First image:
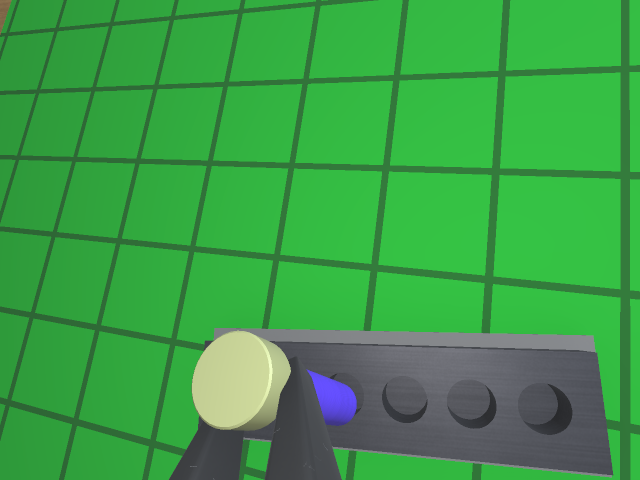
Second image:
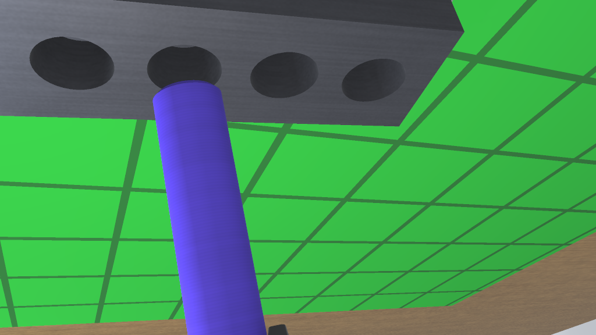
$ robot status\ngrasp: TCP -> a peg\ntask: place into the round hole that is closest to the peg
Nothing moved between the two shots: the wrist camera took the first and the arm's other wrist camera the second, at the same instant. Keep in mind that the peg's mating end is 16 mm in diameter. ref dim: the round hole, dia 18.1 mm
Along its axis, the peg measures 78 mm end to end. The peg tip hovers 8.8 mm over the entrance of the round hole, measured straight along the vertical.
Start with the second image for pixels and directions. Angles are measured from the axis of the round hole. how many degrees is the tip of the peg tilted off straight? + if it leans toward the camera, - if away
+14°
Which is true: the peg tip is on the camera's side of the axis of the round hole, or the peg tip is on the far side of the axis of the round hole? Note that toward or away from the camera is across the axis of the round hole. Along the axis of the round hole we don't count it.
Camera's side
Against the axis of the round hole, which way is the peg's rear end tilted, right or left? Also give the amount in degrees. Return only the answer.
6° right
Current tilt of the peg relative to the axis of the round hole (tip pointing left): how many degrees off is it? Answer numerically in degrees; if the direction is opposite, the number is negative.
6
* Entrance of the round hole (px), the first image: (342, 395)
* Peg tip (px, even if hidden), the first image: (338, 404)
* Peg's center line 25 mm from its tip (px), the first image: (314, 398)
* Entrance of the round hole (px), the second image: (185, 71)
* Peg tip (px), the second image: (186, 93)
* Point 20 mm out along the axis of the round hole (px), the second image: (188, 137)
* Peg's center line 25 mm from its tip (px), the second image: (204, 194)
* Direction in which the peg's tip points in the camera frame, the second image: [-0.21, -0.94, 0.26]
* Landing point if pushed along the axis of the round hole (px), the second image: (185, 65)
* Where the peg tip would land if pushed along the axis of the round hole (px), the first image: (342, 400)
